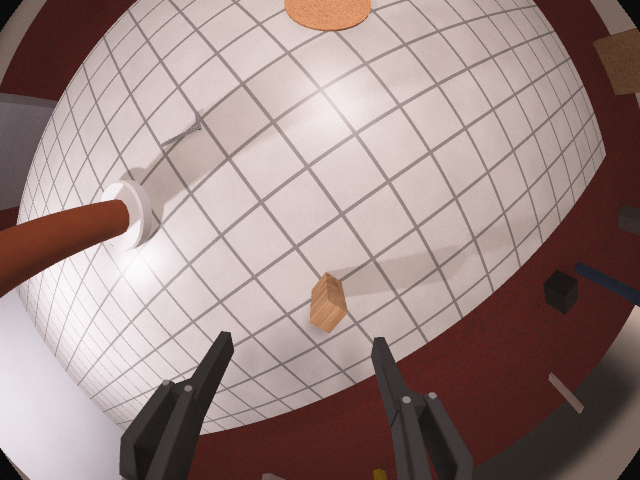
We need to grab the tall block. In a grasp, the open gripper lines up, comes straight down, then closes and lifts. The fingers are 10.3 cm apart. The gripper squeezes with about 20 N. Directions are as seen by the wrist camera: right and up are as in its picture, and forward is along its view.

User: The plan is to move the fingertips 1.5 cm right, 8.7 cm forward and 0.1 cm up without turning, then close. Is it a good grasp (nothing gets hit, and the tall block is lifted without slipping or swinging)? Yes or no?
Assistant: No

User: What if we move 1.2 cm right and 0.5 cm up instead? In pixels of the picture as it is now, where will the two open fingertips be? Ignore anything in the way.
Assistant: [246, 337] and [388, 340]

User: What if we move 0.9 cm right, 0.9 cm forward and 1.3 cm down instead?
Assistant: [248, 353] and [380, 356]

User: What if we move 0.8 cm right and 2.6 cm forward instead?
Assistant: [252, 331] and [375, 334]

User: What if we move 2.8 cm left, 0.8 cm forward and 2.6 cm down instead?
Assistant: [208, 361] and [332, 372]
